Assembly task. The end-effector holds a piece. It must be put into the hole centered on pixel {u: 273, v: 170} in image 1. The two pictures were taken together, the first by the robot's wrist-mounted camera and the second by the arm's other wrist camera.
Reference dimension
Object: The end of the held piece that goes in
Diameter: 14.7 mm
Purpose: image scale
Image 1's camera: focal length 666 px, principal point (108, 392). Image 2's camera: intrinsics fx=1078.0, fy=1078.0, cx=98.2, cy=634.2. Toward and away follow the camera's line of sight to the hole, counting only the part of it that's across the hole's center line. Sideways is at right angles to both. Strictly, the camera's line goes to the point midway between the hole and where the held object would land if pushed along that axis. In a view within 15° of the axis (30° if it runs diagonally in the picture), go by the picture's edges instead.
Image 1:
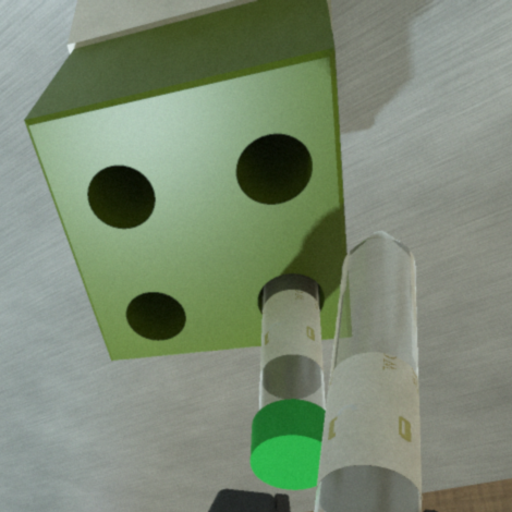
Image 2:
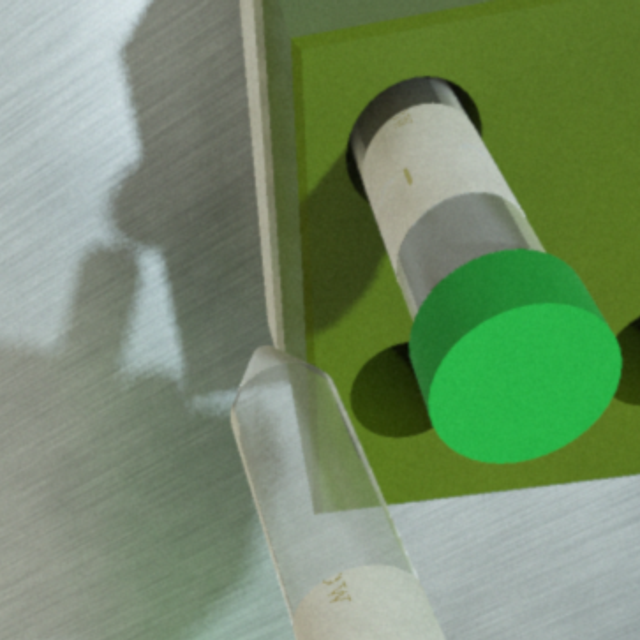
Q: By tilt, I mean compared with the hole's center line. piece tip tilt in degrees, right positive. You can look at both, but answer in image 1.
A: 7

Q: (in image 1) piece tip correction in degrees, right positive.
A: -7

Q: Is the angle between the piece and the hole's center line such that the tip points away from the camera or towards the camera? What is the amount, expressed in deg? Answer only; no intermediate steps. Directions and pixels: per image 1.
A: 3° away

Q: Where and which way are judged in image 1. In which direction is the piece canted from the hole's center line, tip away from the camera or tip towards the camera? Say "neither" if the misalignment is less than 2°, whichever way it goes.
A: away

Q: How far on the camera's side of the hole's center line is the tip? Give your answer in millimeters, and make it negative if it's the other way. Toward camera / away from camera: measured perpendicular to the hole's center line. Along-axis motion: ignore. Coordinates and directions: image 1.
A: -16.5

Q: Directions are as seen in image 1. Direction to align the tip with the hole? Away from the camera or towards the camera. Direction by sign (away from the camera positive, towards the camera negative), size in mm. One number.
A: -16.5

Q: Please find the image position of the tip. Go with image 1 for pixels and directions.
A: (379, 238)

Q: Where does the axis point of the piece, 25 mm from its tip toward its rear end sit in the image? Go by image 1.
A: (376, 298)

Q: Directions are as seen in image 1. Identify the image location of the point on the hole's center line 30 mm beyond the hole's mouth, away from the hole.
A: (272, 235)

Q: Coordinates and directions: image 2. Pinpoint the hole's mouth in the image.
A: (407, 391)

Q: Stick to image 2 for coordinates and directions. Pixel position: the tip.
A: (264, 356)

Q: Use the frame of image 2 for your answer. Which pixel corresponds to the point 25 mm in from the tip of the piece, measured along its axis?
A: (303, 462)

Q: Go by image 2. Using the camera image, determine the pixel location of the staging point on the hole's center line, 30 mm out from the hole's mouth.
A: (444, 509)

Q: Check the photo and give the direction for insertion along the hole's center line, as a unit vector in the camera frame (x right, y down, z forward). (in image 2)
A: [0.03, -0.71, 0.70]

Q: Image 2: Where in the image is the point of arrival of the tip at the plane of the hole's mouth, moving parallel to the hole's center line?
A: (259, 320)

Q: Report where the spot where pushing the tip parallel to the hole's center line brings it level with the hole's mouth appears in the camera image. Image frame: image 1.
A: (375, 215)

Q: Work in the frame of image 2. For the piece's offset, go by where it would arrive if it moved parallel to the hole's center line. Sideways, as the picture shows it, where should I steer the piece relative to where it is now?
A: Further right

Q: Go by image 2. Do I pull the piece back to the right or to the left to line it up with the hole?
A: right
